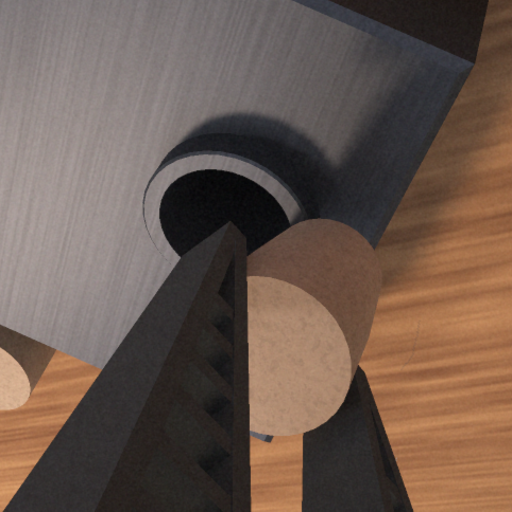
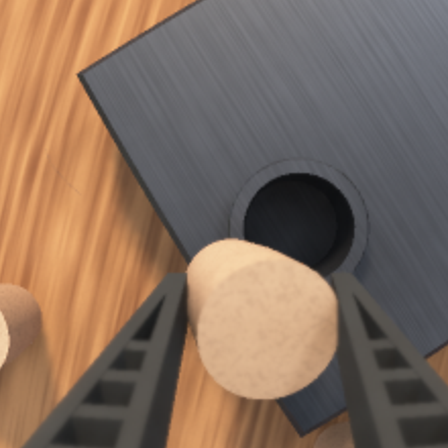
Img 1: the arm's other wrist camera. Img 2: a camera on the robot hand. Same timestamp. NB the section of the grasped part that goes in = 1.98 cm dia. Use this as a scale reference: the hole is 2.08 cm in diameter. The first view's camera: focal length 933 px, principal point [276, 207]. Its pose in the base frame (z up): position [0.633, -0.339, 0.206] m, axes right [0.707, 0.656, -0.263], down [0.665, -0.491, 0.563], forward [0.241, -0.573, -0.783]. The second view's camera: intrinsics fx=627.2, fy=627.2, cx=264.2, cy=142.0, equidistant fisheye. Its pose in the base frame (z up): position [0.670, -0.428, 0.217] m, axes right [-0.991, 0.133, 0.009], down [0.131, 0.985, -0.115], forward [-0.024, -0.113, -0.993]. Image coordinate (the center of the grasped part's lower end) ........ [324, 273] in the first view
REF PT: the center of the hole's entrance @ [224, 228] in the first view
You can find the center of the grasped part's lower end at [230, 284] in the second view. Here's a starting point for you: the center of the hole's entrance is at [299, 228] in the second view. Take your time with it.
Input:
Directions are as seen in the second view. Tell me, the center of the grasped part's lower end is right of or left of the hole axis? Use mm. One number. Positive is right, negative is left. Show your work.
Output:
Leading end at [230, 284], hole at [299, 228]
Gap along the axis ≈ 2.6 mm
Pushed straight in, it lands at [230, 283]
Its miss has a component of 68.7 px left
Scale that way ≈ 5.42 px/mm
Offset = 68.7 / 5.42 = 12.7 mm
=> -12.7
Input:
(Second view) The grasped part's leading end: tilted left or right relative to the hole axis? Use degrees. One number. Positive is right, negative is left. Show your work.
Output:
Leading end at [230, 284]
20 mm back along its center line: [257, 316]
If it were straight, that would be at [224, 299]
The difference has a component of 33.7 px right
At about 6.67 px/mm, that's 33.7 / 6.67 = 5.1 mm
Its tail end leans asin(5.1 / 20) = 15° that way, so its leading end points left
=> -15
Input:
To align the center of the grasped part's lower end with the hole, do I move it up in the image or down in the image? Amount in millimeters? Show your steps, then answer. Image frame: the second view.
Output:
Leading end at [230, 284], hole at [299, 228]
Gap along the axis ≈ 2.6 mm
Pushed straight in, it lands at [230, 283]
Its miss has a component of 54.9 px down in the image
Scale that way ≈ 5.38 px/mm
Offset = 54.9 / 5.38 = 10.2 mm
=> Up, 10.2 mm
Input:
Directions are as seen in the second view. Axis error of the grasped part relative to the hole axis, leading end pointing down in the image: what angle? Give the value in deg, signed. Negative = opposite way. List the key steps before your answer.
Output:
Leading end at [230, 284]
20 mm back along its center line: [257, 316]
If it were straight, that would be at [224, 299]
The difference has a component of 17.9 px down in the image
At about 6.53 px/mm, that's 17.9 / 6.53 = 2.7 mm
Its tail end leans asin(2.7 / 20) = 8° that way, so its leading end points up in the image
=> -8
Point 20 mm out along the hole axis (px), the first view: [178, 315]
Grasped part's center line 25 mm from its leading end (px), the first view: [271, 349]
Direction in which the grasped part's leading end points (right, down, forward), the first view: [0.30, -0.30, 0.90]
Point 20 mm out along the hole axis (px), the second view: [307, 231]
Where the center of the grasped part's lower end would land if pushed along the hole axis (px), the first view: [328, 262]
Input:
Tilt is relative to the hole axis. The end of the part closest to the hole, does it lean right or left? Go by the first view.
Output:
It leans right.
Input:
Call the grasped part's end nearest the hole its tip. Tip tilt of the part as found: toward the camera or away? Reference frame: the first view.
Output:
As found, the tip is tilted 15° away from the camera.
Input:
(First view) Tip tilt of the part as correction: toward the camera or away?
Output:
As correction, the tip should be tilted 15° toward the camera.
